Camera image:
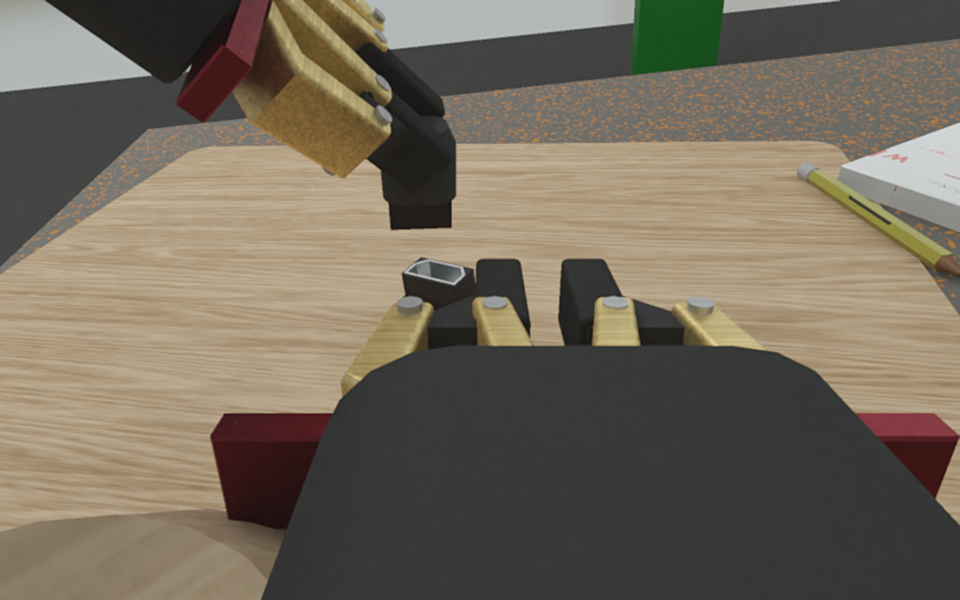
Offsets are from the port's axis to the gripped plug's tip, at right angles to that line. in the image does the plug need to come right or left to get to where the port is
right

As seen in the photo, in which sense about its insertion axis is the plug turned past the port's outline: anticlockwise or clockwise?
anticlockwise

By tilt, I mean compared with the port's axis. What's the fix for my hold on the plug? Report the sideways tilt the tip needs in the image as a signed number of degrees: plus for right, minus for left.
5.1°

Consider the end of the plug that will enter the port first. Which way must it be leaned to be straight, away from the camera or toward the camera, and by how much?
Toward the camera, 8.4°

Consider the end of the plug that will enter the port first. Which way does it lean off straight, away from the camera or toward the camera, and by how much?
Away from the camera, 8.4°

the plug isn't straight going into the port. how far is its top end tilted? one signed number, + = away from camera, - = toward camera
-8.4°

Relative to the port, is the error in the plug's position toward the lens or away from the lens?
Toward the lens

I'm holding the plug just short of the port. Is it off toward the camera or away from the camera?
It's off toward the camera.

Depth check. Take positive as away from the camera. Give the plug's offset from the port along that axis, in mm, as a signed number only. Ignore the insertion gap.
-11.4
